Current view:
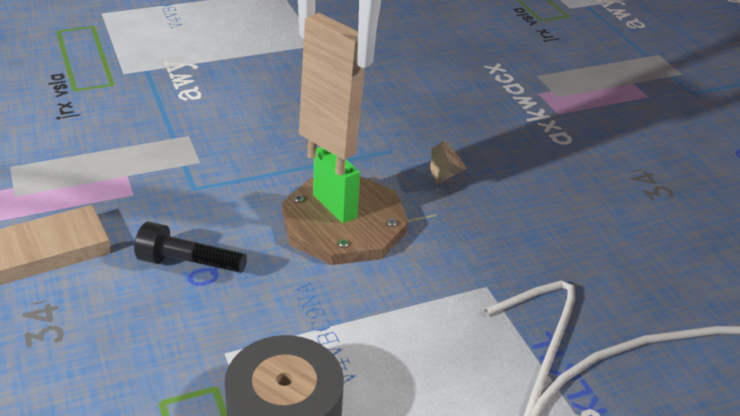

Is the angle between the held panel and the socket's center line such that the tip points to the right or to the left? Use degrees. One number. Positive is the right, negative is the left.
-2
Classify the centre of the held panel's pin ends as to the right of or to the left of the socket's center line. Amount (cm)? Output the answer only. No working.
left, 0.54 cm
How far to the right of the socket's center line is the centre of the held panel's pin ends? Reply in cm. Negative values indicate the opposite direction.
-0.54
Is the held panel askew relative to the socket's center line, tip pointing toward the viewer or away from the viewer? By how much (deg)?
toward, 1°
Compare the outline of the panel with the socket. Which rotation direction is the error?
Counterclockwise
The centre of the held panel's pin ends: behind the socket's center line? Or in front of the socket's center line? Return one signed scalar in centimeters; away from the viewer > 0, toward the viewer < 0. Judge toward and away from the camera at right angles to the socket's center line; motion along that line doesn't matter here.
-0.46
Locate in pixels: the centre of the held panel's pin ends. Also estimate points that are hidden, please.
(325, 165)
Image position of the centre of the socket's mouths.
(336, 160)
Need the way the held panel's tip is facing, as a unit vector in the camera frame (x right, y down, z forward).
[-0.09, 0.79, 0.61]
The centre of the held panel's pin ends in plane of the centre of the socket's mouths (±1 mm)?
yes
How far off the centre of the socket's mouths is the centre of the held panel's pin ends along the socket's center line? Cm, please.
0.03 cm
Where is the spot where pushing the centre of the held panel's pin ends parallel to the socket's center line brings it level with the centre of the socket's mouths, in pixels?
(325, 165)
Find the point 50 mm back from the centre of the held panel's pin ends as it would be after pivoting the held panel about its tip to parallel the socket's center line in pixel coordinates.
(328, 75)
